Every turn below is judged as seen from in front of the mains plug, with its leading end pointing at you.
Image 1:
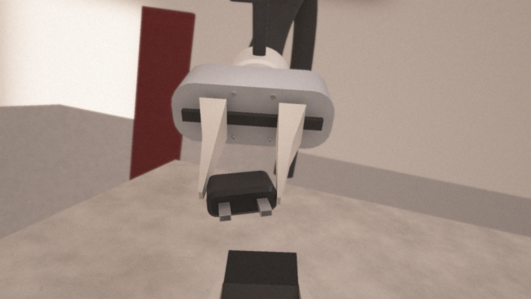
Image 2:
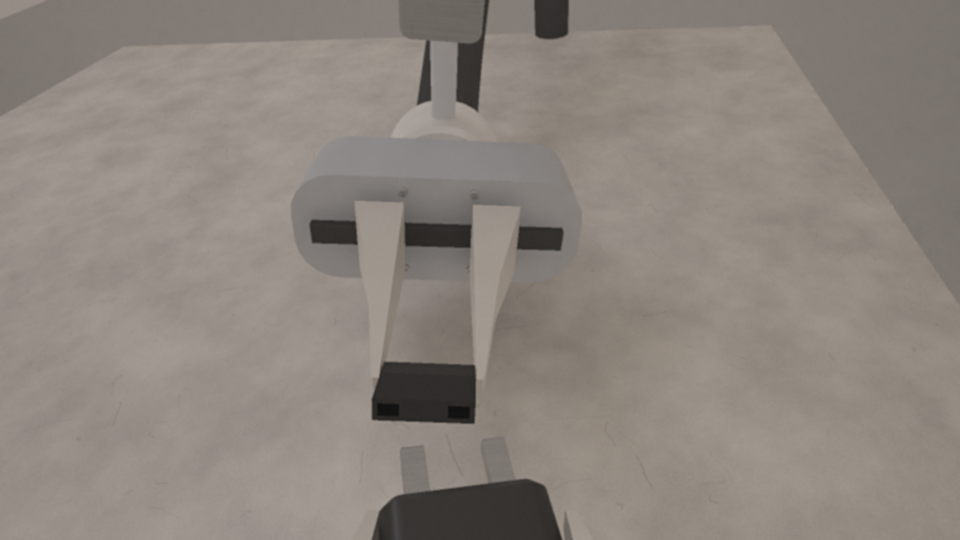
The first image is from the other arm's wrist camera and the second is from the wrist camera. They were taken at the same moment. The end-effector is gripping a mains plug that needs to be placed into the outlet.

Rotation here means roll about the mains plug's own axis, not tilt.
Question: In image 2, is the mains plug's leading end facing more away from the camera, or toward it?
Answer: away
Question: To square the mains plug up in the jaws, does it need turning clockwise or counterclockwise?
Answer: clockwise
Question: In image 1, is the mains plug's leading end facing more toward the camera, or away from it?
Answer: toward
